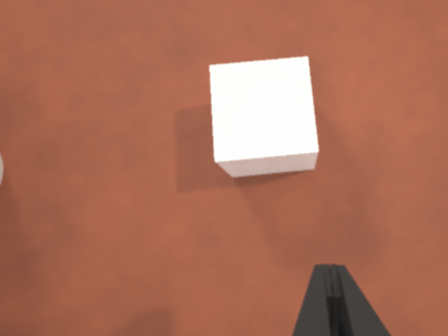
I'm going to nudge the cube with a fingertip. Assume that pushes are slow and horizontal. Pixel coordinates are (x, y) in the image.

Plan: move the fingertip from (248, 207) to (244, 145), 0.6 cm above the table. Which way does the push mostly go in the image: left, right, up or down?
up

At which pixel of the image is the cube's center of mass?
(266, 122)

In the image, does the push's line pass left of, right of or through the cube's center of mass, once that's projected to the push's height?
Left of it

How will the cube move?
It slides, and turns clockwise by about 25° (seen from above).
